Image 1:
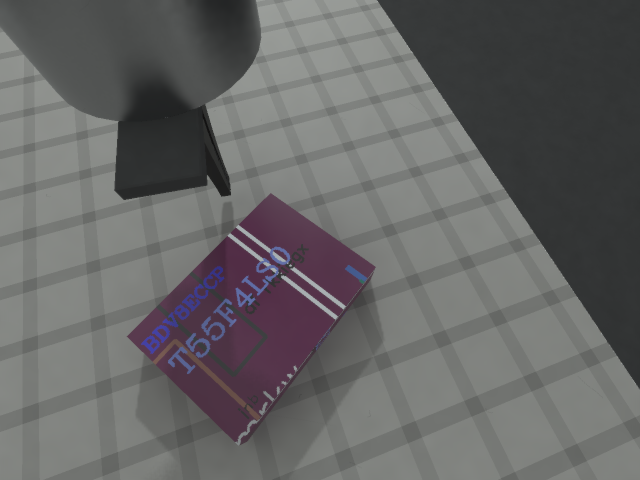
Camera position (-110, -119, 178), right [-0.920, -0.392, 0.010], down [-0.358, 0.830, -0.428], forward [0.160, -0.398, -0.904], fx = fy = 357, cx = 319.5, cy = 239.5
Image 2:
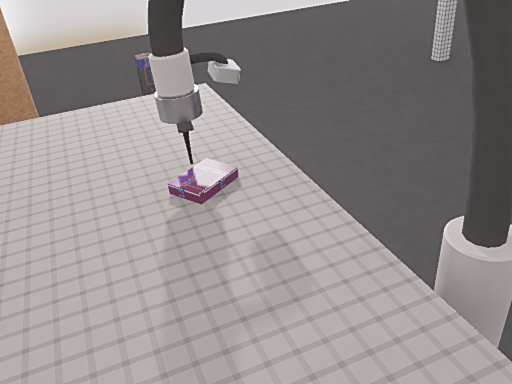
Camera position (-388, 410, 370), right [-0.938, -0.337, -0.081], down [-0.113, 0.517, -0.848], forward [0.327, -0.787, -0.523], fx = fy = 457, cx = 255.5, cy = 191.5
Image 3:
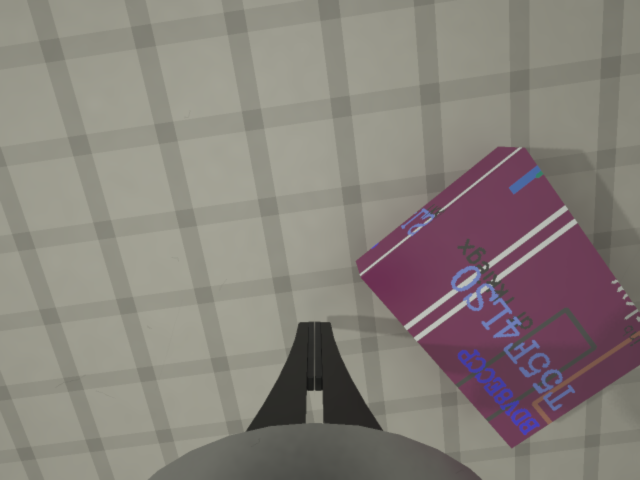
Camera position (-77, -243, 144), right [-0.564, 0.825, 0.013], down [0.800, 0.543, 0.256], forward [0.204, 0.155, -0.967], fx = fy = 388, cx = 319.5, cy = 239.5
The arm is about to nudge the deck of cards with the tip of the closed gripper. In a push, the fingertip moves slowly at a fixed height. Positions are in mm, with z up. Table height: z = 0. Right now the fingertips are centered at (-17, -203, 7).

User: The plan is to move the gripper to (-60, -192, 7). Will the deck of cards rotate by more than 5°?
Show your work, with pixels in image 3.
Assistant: The push goes from (314, 327) to (405, 255).
In image 3, it goes mostly right.
The center of mass is at (505, 303). Projected to the push's height, it's at (501, 300).
The push's line passes above the center of mass.
Pushing right, above the center of mass, turns it clockwise.
Answer: Yes

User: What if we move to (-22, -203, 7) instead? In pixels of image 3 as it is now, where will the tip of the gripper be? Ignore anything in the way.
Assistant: (322, 316)
